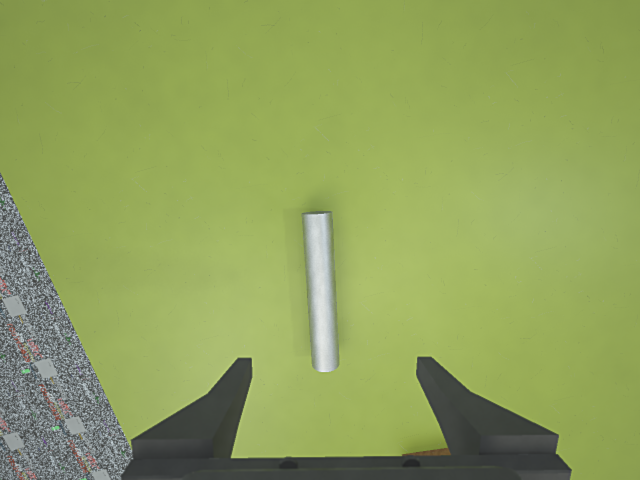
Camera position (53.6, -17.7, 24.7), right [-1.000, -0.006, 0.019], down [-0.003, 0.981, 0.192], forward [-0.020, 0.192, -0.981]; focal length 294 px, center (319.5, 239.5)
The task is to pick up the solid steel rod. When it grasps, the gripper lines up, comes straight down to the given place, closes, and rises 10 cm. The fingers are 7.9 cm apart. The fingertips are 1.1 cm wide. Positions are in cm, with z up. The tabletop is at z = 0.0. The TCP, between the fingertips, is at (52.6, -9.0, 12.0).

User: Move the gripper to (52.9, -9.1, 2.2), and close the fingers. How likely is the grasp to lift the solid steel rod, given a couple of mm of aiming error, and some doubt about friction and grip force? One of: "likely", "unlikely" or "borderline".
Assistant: unlikely

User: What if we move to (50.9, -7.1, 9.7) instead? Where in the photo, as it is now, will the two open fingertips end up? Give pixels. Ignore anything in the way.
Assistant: (292, 372) and (430, 371)

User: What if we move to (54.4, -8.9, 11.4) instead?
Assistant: (220, 362) and (378, 361)

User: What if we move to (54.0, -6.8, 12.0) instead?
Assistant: (225, 407) and (385, 406)

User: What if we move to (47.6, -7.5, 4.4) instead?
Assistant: (342, 322) and (447, 321)

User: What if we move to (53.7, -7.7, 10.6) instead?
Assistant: (237, 374) and (385, 373)

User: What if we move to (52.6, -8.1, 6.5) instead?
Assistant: (269, 327) and (387, 327)

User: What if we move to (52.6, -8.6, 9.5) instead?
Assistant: (261, 346) and (400, 345)

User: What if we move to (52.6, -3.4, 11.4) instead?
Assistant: (258, 454) and (405, 452)
